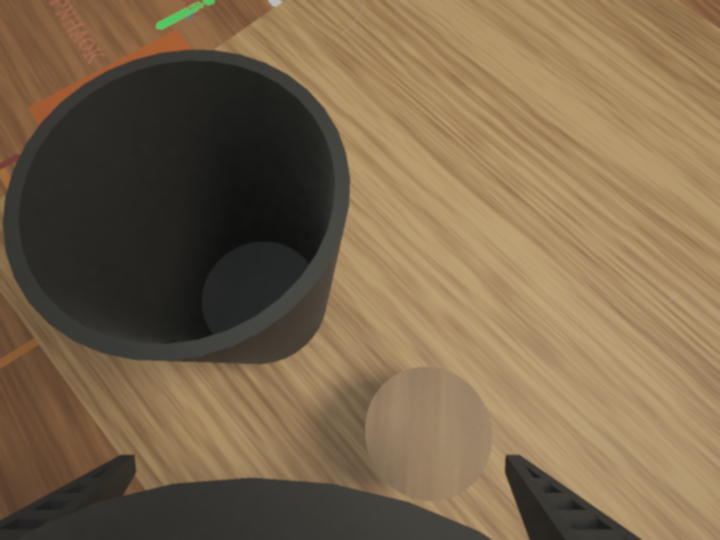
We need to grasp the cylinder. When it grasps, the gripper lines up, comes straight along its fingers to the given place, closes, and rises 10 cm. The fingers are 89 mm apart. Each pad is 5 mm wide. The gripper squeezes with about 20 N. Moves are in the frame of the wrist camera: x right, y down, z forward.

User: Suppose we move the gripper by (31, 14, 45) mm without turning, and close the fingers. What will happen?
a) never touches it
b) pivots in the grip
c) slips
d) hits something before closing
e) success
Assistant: e

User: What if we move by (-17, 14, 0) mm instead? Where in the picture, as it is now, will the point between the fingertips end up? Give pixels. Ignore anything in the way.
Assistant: (248, 519)

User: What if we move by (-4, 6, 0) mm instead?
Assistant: (304, 488)

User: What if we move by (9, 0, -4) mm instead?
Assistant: (358, 470)
